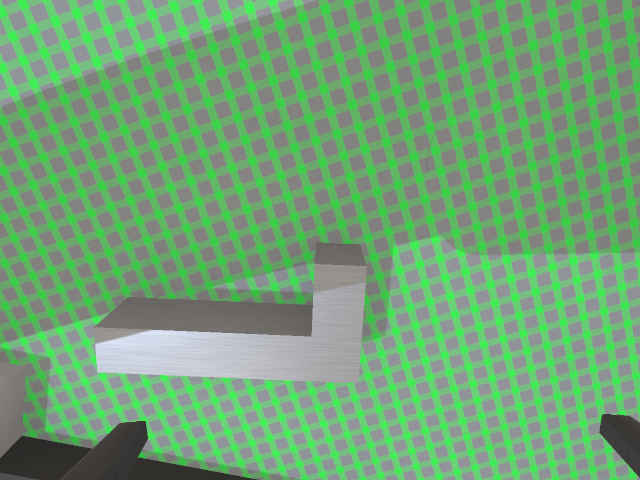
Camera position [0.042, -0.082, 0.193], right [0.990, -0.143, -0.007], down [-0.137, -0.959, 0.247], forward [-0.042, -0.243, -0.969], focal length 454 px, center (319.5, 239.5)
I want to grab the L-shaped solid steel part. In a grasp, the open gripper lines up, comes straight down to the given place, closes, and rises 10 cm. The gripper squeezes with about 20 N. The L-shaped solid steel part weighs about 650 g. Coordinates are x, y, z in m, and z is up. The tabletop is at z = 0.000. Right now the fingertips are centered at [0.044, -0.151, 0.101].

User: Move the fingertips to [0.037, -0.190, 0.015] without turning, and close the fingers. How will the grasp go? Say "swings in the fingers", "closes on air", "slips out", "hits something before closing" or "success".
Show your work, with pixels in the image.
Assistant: Open fingertips: [226, 378] and [466, 374]
Their height above the table: 0.015 m
Way in: clear.
Between the pads: nothing. They close 0.004 m to the side of it.
Answer: closes on air
